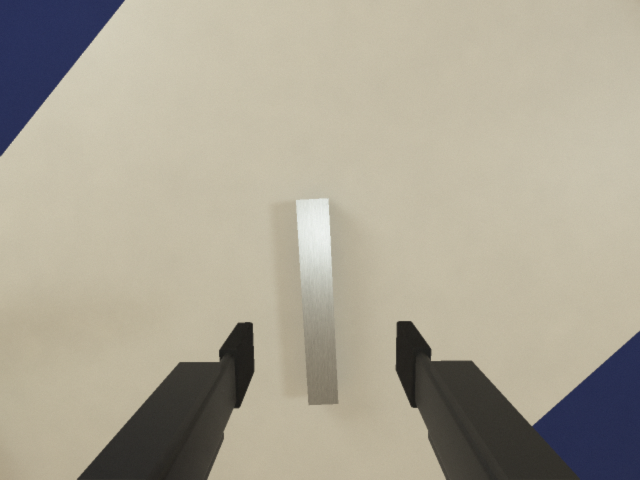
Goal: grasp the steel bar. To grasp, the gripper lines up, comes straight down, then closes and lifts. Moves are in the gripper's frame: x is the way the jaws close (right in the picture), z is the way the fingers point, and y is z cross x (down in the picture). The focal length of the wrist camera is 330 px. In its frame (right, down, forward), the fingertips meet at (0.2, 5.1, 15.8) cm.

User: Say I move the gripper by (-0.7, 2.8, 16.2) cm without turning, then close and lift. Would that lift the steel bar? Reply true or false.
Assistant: true
